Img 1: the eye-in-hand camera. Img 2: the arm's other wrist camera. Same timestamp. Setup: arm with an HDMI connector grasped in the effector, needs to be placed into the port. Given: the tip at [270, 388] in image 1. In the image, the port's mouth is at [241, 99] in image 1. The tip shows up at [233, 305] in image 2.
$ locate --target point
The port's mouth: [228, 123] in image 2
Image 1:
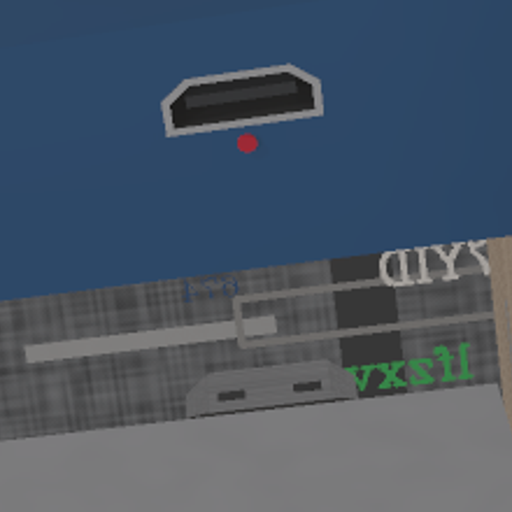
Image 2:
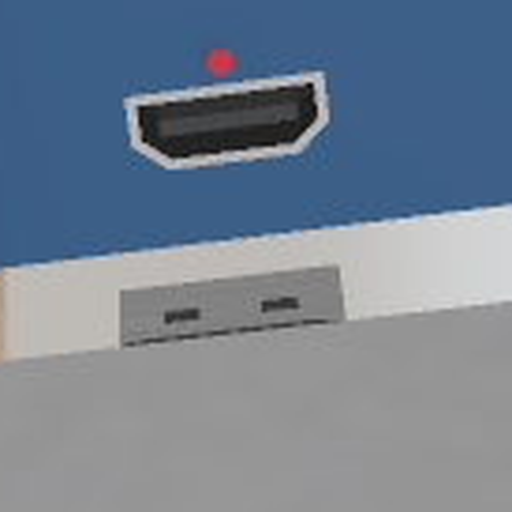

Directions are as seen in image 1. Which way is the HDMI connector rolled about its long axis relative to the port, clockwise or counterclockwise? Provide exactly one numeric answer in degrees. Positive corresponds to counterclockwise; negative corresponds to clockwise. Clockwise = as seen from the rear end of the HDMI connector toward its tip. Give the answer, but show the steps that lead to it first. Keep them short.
Across its tip, its midline runs from [186, 397] to [354, 378]
Matched to the port, that would run from [186, 397] to [354, 378]
So it's rolled about 0°
So: 0
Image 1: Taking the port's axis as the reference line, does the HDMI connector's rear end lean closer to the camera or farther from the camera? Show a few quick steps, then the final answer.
If it were straight, the HDMI connector would be seen about 41° from end-on
It's seen about 31° from end-on
Its rear end leans 41 - 31 = 10° closer to the camera, so its tip points farther from the camera
So: Closer
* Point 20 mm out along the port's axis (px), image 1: [252, 213]
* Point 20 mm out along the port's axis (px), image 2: [231, 202]
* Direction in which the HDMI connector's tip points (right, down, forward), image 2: [0.09, -0.48, 0.88]
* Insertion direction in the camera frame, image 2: [0.12, -0.32, 0.94]
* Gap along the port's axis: 43.8 mm
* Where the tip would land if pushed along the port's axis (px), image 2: [226, 111]
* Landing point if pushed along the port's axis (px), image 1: [242, 107]
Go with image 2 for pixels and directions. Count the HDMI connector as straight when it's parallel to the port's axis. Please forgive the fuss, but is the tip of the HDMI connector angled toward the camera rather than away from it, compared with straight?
Yes
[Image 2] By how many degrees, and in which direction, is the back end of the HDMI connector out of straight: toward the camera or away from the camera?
10°, away from the camera
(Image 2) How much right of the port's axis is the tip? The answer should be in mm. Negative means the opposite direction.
-0.1
